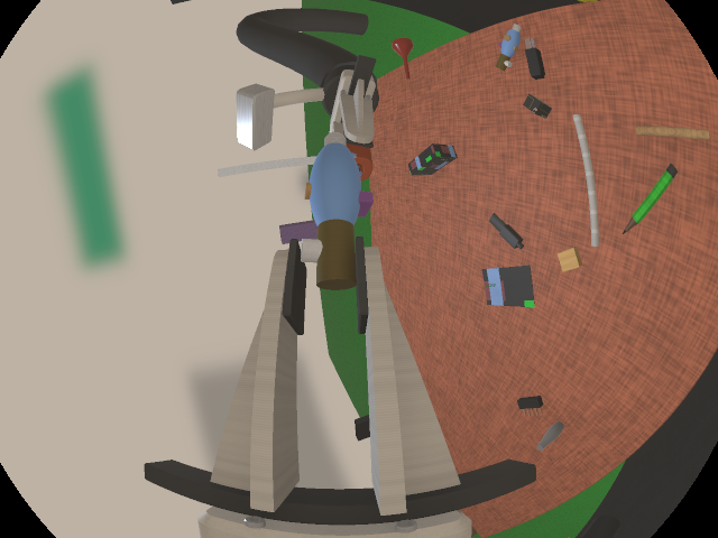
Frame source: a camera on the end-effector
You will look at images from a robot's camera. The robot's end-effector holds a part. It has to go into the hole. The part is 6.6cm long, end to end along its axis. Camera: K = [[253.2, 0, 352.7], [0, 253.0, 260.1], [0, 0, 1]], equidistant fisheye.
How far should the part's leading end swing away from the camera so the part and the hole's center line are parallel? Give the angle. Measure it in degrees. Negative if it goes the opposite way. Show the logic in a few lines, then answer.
If it were straight, the part would be seen about 30° from end-on
It's seen about 42° from end-on
Its tail end leans 42 - 30 = 12° further from the camera, so its leading end points nearer to the camera
So: 12
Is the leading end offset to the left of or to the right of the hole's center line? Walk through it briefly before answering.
Leading end at (335, 139), hole at (356, 170)
Gap along the axis ≈ 29.2 mm
Pushed straight in, it lands at (336, 113)
Its miss has a component of 17.9 px to the left
Scale that way ≈ 1.72 px/mm
Offset = 17.9 / 1.72 = 10.4 mm
So: Left
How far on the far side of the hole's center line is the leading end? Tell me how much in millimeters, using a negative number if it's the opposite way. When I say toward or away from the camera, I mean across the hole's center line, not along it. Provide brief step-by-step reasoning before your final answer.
Leading end at (335, 139), hole at (356, 170)
Gap along the axis ≈ 29.2 mm
Pushed straight in, it lands at (336, 113)
Its miss has a component of 57.4 px nearer to the camera
Scale that way ≈ 1.42 px/mm
Offset = 57.4 / 1.42 = 40.4 mm
So: -40.4
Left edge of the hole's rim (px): (348, 170)
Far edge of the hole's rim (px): (356, 176)
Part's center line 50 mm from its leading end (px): (335, 239)
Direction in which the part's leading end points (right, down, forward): [-0.04, -0.93, 0.36]
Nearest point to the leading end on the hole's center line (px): (358, 201)
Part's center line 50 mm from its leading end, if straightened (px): (332, 222)
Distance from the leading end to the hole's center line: 41.8 mm
